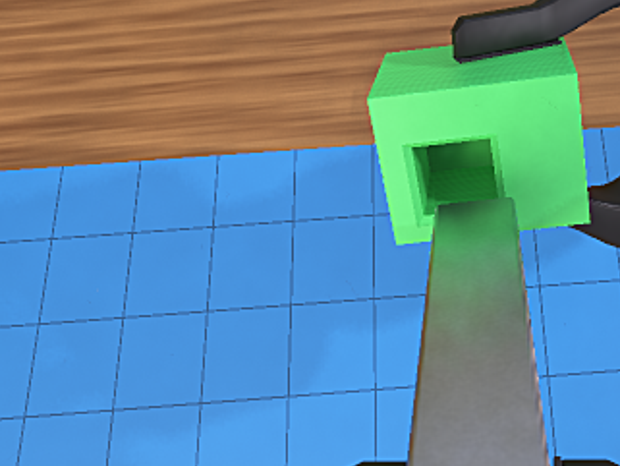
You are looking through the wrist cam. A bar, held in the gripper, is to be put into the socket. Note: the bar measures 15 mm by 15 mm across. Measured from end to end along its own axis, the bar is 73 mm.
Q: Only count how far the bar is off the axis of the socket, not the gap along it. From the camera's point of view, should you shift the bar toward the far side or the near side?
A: The near side
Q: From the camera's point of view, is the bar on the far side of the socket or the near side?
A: The far side
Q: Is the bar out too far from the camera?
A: Yes
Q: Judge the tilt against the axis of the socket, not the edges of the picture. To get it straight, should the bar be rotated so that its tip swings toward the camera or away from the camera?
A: Toward the camera
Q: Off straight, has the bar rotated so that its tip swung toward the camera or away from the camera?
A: Away from the camera
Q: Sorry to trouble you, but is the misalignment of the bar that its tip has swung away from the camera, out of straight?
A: Yes
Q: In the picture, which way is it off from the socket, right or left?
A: right
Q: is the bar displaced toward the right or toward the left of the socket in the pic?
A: toward the right
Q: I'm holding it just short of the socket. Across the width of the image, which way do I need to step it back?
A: To the left.
